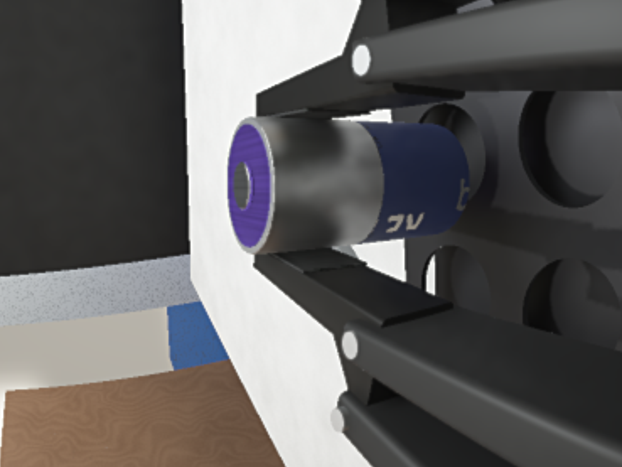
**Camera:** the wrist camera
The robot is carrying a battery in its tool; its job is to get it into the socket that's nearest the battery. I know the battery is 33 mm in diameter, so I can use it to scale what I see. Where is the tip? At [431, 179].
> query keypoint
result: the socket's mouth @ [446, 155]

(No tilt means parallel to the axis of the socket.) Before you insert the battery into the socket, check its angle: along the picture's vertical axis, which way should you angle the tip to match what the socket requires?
Up
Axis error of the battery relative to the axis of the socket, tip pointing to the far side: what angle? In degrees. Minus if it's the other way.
-1
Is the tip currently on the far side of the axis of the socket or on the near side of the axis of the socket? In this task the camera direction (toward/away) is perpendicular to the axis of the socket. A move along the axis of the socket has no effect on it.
Near side
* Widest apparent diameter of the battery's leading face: 110 px
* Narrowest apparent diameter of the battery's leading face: 72 px
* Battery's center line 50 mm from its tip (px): [286, 184]
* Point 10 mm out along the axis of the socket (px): [426, 158]
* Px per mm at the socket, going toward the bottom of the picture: 3.1
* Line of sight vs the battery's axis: 45°
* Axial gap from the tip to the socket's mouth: 13.0 mm
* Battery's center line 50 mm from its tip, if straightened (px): [290, 205]
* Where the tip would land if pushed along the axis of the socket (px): [457, 174]
